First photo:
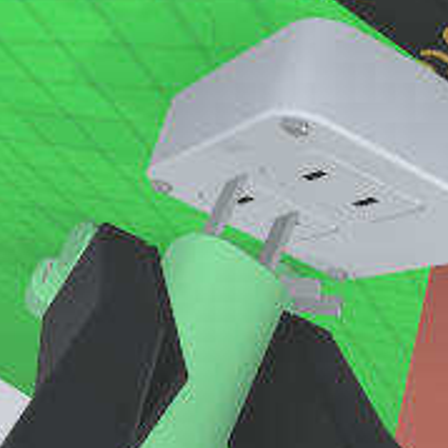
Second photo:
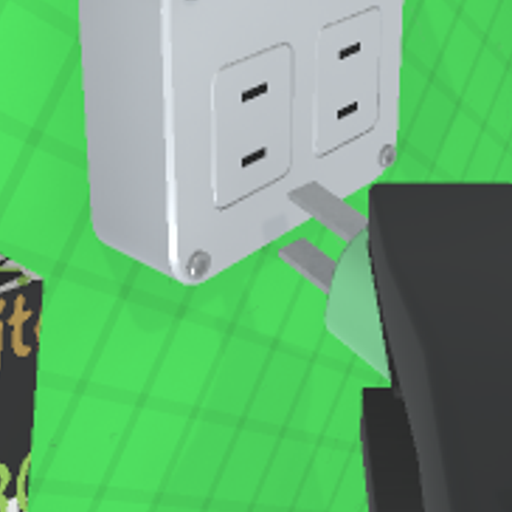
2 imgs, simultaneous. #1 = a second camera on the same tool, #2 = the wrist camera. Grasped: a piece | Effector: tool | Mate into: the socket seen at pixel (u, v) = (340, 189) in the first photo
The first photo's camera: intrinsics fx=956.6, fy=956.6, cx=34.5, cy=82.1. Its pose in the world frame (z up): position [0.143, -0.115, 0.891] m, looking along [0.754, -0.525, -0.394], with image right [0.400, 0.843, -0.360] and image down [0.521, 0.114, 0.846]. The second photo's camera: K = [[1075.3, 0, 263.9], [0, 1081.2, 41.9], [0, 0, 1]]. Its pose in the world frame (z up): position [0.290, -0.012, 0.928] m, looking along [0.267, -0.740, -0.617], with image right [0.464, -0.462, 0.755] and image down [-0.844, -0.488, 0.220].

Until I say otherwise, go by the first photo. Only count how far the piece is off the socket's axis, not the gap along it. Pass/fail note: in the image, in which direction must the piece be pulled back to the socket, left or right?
Right
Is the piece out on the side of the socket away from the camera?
No
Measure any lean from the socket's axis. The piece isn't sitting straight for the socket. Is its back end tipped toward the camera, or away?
Toward
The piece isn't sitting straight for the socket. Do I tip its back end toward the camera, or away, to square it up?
Away
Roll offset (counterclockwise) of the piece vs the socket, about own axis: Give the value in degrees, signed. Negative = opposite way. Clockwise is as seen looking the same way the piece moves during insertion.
0
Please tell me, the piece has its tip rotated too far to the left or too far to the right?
Too far to the right.
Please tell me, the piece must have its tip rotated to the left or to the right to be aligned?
To the left.
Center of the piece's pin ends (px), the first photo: [263, 196]
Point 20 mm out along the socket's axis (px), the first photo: [316, 278]
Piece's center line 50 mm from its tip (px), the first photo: [158, 419]
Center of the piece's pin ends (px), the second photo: [294, 217]
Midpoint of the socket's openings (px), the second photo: [254, 125]
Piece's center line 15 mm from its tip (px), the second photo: [354, 262]
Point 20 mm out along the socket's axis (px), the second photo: [342, 156]
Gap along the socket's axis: 9 mm
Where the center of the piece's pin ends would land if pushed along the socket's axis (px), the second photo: [256, 201]
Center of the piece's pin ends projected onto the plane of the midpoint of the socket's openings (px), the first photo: [275, 156]
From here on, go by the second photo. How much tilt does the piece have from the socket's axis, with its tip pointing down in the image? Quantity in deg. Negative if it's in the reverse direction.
-12
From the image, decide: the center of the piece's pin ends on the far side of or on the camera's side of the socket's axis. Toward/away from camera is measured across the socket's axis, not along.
Far side
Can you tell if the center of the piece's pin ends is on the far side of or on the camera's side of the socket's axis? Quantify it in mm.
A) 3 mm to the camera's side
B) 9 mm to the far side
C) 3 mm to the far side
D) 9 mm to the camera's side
B
